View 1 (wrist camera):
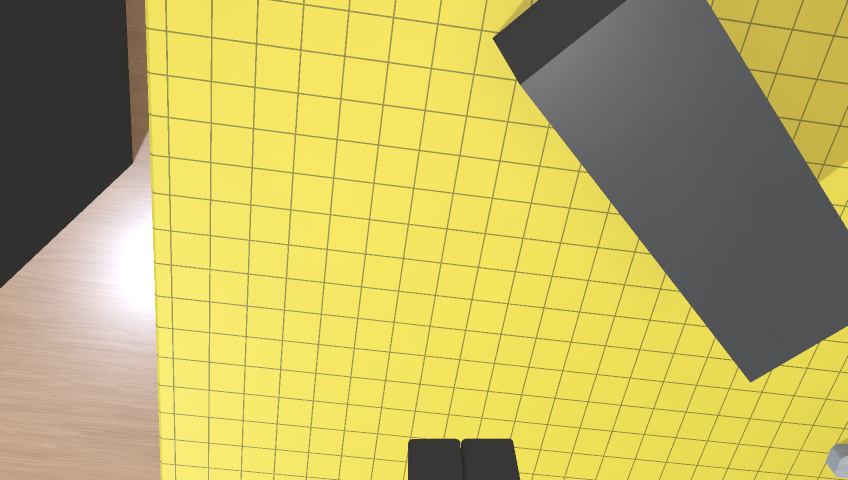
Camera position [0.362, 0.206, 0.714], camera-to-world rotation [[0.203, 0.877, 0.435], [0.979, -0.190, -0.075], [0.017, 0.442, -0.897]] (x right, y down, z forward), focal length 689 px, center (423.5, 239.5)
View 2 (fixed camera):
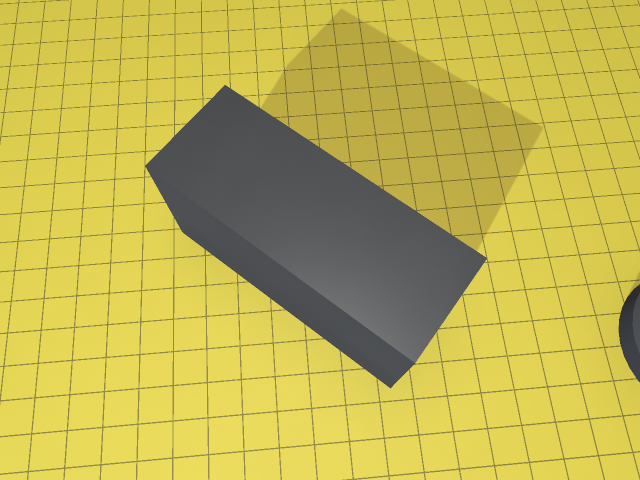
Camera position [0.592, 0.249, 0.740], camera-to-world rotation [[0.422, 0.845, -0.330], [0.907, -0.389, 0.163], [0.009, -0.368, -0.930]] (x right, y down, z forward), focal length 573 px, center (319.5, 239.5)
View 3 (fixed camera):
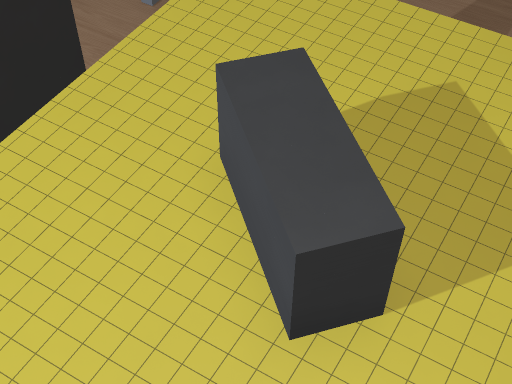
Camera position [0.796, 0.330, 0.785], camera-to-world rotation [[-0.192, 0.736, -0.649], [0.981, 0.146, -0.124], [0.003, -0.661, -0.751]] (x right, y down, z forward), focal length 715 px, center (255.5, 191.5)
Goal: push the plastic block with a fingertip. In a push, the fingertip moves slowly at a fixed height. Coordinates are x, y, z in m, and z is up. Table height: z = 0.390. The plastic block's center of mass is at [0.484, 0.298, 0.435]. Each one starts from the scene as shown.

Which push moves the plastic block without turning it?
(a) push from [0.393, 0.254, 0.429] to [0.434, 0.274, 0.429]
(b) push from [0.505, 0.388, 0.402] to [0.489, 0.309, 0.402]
(a)
